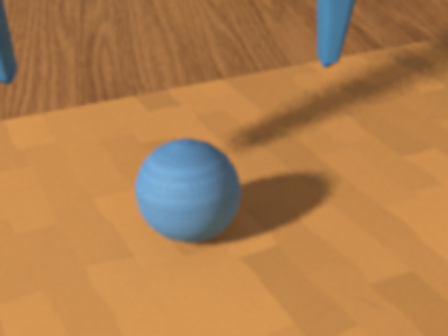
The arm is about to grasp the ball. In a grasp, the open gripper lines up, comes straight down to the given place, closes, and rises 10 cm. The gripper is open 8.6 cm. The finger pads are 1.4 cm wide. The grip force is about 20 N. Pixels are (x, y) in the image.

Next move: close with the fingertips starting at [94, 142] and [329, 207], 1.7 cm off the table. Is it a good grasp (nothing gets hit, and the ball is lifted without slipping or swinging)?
Yes
